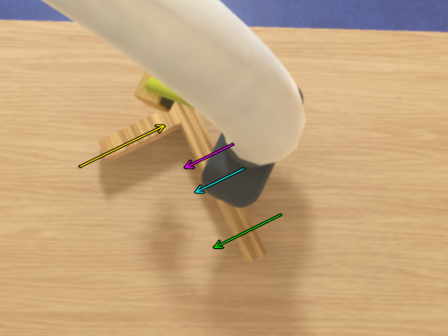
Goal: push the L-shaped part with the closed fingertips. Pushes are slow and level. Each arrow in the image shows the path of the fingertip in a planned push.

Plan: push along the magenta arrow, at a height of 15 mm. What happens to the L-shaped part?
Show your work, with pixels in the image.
The push goes from (232, 144) to (185, 167).
In the image, it goes mostly left.
The center of mass is at (192, 164).
The push's line passes through the center of mass.
Pushing left, through the center of mass, slides it with almost no turn.
Answer: It slides along with almost no turn.
